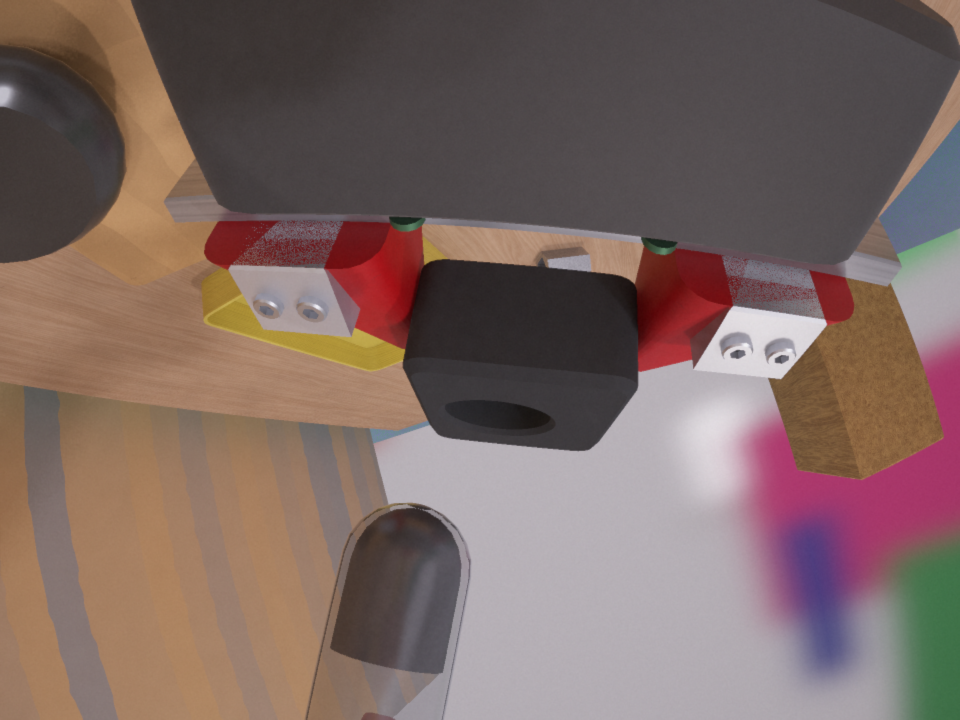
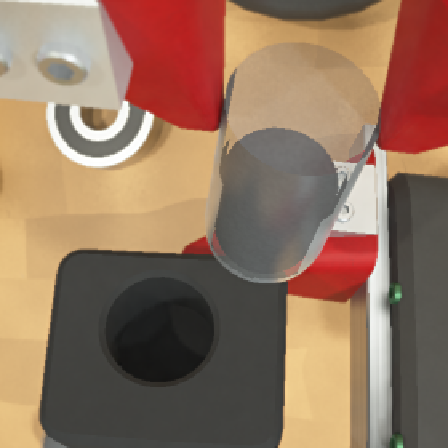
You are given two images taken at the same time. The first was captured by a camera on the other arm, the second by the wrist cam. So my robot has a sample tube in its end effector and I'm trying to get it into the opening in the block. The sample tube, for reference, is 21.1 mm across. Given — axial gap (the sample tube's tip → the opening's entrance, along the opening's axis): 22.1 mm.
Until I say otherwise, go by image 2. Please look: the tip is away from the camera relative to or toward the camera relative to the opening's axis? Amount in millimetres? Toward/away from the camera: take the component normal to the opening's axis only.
5.9 mm away
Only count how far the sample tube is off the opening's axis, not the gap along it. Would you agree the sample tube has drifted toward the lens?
No
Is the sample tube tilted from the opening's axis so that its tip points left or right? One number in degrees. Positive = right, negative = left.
-7
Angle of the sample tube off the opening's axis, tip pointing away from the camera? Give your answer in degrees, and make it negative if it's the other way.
-1
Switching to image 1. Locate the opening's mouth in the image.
(496, 419)
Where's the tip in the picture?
(419, 506)
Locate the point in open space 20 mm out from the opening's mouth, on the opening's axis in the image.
(485, 513)
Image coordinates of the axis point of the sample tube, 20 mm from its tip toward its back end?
(394, 623)
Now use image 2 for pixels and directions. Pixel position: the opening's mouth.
(158, 327)
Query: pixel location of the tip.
(258, 245)
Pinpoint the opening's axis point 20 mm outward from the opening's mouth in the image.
(147, 298)
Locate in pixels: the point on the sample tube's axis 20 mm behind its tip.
(274, 195)
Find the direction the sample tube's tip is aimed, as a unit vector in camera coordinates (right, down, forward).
[-0.11, 0.51, 0.85]
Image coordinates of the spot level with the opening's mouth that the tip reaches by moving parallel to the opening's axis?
(257, 284)
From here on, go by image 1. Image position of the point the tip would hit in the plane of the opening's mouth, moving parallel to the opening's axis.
(438, 382)
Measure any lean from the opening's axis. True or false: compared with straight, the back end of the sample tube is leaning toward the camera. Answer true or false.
true
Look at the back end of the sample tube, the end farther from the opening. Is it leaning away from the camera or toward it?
Toward it
